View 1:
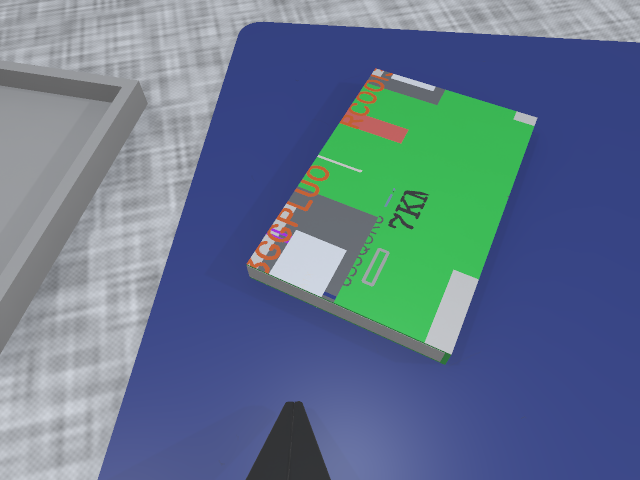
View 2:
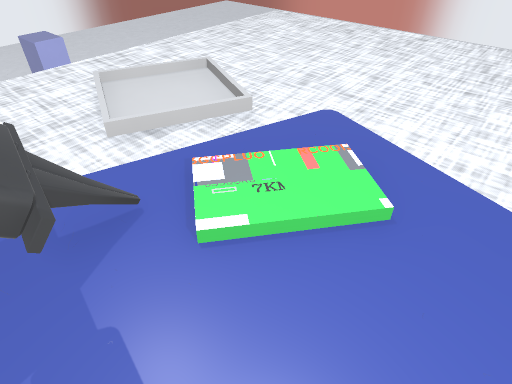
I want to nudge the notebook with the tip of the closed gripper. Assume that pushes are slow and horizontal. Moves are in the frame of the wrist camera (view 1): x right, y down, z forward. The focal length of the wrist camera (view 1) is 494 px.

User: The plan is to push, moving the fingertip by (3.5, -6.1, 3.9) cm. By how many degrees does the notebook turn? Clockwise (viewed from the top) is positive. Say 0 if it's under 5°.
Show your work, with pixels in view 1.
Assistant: The push goes from (294, 405) to (383, 227).
In view 1, it goes mostly up.
The center of mass is at (404, 191).
The push's line passes through the center of mass.
Pushing up, through the center of mass, slides it with almost no turn.
Answer: 0

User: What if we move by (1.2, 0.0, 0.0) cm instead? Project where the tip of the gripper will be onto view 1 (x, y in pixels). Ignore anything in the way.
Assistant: (330, 405)
